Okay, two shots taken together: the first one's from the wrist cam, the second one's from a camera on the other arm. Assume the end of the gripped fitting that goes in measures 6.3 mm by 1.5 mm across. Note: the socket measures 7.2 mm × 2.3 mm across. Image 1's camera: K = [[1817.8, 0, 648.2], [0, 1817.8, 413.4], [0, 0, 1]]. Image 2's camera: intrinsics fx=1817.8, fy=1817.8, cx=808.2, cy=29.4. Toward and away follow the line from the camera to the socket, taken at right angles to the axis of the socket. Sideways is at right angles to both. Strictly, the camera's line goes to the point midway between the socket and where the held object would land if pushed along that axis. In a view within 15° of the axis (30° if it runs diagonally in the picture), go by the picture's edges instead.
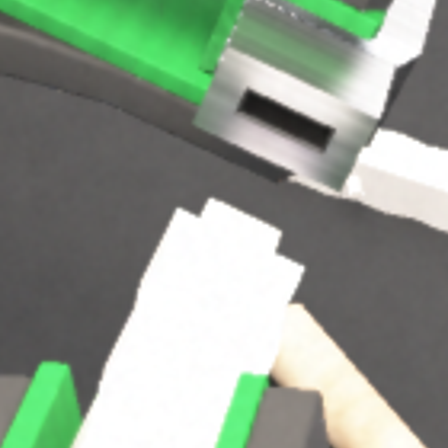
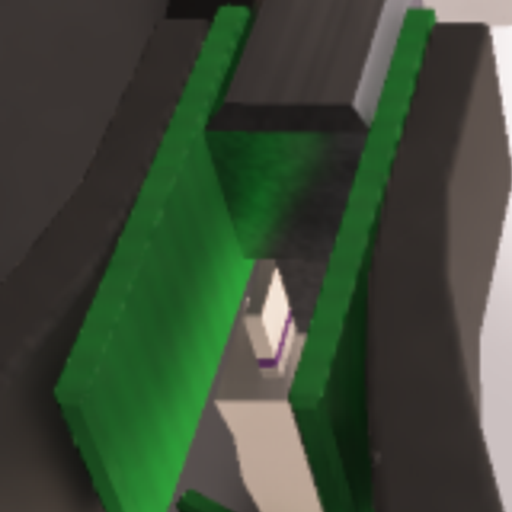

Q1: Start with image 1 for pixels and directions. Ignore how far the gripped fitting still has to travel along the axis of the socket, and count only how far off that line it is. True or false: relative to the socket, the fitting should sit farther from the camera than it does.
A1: False
